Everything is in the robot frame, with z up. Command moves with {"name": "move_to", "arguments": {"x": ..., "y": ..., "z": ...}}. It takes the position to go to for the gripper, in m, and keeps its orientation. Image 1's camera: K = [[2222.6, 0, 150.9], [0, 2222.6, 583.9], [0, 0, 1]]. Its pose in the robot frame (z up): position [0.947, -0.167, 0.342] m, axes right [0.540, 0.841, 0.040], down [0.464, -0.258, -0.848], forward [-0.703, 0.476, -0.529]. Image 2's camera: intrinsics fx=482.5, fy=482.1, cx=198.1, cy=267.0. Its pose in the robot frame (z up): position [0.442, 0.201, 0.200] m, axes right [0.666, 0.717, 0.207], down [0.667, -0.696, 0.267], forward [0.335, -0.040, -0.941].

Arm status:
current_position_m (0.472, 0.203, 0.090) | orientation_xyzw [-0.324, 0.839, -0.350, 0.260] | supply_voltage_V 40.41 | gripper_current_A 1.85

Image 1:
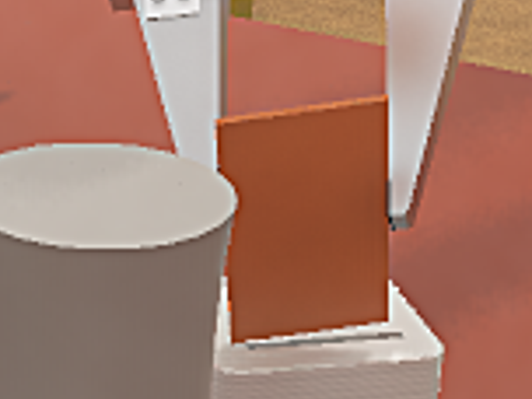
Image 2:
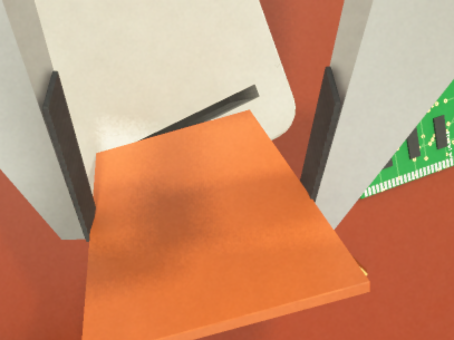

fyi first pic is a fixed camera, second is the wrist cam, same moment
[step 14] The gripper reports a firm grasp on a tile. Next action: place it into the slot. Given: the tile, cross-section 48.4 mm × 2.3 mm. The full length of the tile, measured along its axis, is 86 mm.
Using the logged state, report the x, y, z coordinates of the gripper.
(0.472, 0.203, 0.090)

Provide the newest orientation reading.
[-0.324, 0.839, -0.350, 0.260]
